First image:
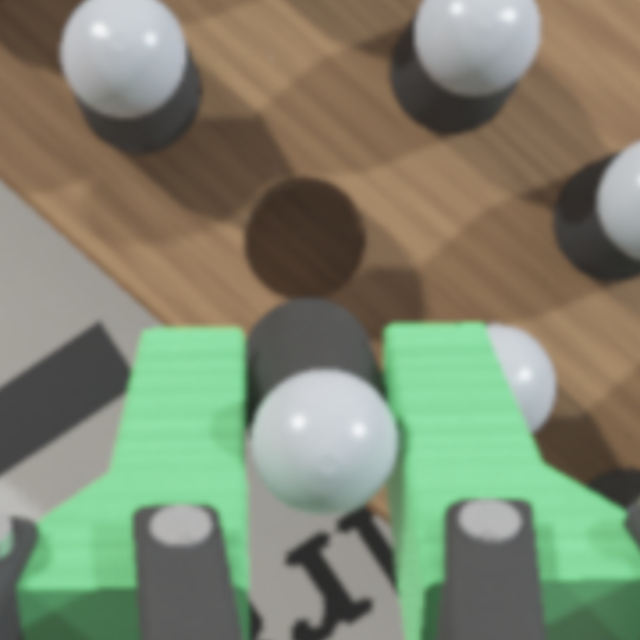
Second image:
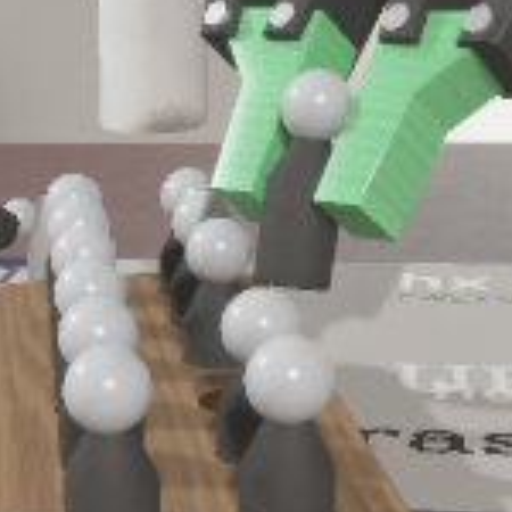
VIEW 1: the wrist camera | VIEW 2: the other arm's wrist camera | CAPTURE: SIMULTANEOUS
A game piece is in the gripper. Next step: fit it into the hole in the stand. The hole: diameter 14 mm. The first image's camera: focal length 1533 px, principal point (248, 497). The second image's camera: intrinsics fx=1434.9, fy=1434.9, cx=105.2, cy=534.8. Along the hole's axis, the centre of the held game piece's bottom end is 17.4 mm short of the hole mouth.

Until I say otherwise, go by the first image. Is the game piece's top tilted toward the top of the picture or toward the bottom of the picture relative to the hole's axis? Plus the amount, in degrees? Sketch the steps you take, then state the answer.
Leading end at (306, 362)
30 mm back along its center line: (323, 442)
If it were straight, that would be at (317, 359)
The difference has a component of 83.1 px toward the bottom of the picture
At about 11.99 px/mm, that's 83.1 / 11.99 = 6.9 mm
Its top leans asin(6.9 / 30) = 13° that way, so its leading end points toward the top of the picture
Final answer: Down, 13°
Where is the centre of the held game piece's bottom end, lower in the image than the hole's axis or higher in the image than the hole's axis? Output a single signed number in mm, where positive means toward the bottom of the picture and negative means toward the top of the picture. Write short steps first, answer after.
Leading end at (306, 362), hole at (304, 239)
Gap along the axis ≈ 17.4 mm
Pushed straight in, it lands at (302, 363)
Its miss has a component of 124.1 px toward the bottom of the picture
Scale that way ≈ 8.87 px/mm
Offset = 124.1 / 8.87 = 14.0 mm
Final answer: 14.0
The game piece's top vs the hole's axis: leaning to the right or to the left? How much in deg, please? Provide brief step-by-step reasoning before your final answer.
Leading end at (306, 362)
30 mm back along its center line: (323, 442)
If it were straight, that would be at (317, 359)
The difference has a component of 6.8 px to the right
At about 11.98 px/mm, that's 6.8 / 11.98 = 0.6 mm
Its top leans asin(0.6 / 30) = 1° that way, so its leading end points to the left
Final answer: Right, 1°
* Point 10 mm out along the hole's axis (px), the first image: (307, 231)
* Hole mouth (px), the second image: (237, 400)
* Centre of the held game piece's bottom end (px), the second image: (290, 286)
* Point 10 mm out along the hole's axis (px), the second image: (237, 345)
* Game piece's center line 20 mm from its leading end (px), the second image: (308, 168)
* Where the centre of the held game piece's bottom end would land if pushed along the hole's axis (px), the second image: (289, 380)
